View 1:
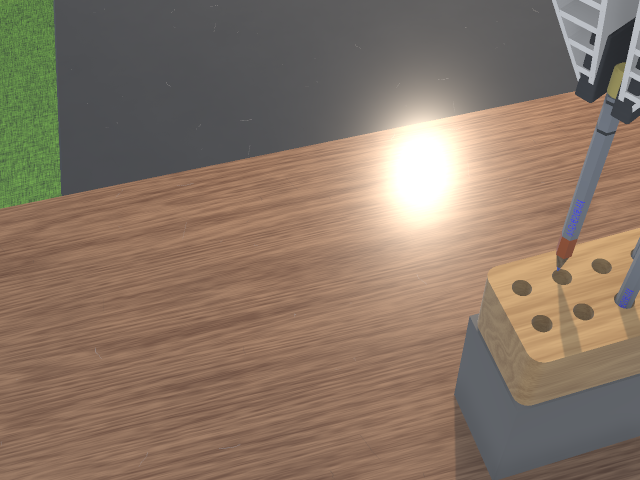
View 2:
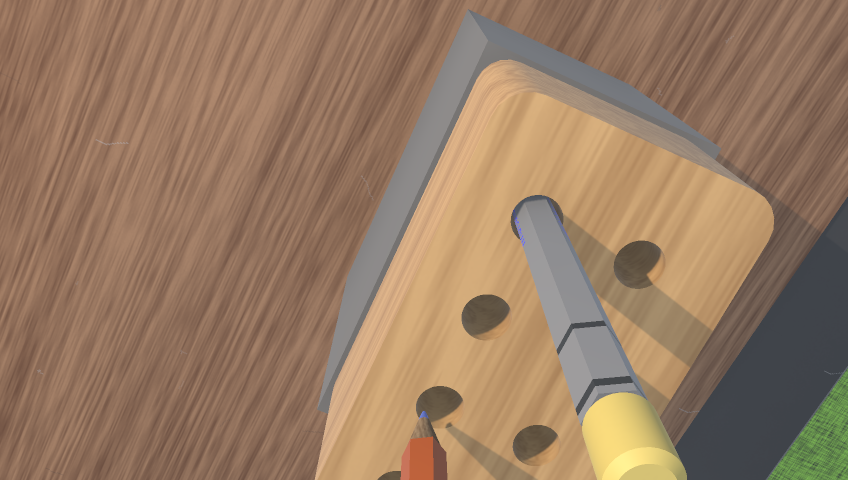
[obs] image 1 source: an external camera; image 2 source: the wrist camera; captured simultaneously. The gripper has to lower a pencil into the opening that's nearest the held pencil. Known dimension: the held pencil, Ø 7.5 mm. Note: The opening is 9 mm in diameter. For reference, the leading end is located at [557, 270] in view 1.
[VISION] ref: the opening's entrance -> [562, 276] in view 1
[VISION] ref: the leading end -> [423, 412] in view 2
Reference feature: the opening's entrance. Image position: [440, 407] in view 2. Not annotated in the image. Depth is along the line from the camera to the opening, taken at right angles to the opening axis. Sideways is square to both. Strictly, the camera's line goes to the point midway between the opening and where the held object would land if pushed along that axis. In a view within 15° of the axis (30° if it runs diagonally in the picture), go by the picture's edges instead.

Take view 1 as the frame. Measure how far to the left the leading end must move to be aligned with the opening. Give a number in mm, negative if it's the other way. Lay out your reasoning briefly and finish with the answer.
Leading end at [557, 270], opening at [562, 276]
Gap along the axis ≈ 2.0 mm
Pushed straight in, it lands at [556, 273]
Its miss has a component of 6.2 px to the left
Scale that way ≈ 2.3 px/mm
Offset = 6.2 / 2.3 = 2.7 mm
=> -2.7
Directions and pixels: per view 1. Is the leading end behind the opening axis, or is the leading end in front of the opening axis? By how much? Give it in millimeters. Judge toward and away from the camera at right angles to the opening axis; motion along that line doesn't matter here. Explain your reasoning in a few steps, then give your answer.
View 1: leading end at [557, 270], opening at [562, 276]
View 2: leading end at [423, 412], opening at [440, 407]
Let g be the gap along the axis, d the offset away from view 1's camera, and s the offset to the right in view 1
s ≈ -2.7 mm
In view 1 it looks 2.2 mm out along the axis: 0.62 g + 0.78 d = 2.2
In view 2 it looks 0.9 mm out along the axis: 0.51 g - 0.8 d - 0.32 s = 0.9
Solving: g = 2.0 mm, d = 1.2 mm
=> Behind, 1.2 mm
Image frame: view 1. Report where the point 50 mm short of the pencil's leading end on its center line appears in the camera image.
[582, 196]
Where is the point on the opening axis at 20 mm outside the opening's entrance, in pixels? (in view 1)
[571, 249]
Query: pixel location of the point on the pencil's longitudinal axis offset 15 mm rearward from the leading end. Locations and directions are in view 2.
[423, 460]
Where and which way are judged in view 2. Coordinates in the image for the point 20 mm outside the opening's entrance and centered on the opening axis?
[442, 471]
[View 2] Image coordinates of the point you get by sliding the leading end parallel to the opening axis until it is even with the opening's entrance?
[423, 407]
